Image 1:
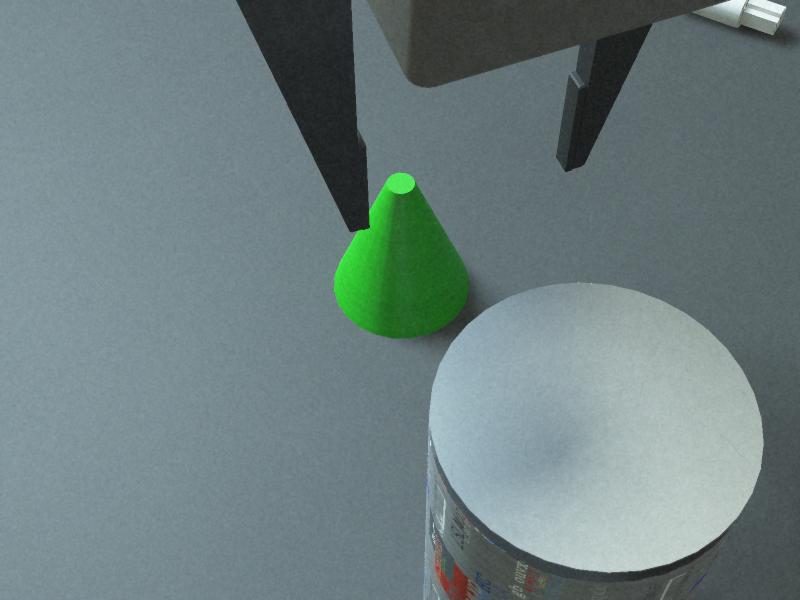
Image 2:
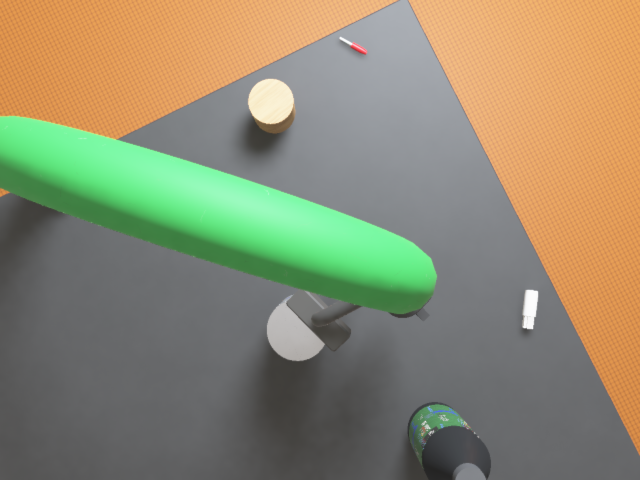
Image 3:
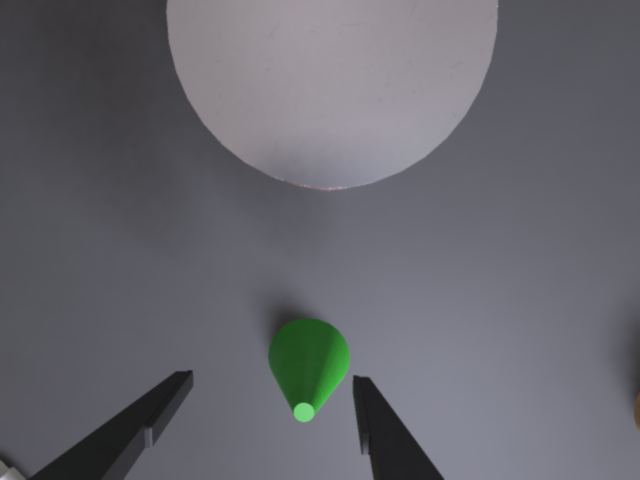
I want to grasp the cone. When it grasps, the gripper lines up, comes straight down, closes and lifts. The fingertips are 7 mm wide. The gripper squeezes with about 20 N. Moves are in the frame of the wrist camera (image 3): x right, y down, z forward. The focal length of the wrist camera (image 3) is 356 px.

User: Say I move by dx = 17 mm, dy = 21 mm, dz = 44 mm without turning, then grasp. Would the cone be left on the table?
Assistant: No.

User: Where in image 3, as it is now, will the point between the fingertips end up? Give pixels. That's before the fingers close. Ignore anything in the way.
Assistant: (316, 387)

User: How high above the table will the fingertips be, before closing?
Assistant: 28 mm
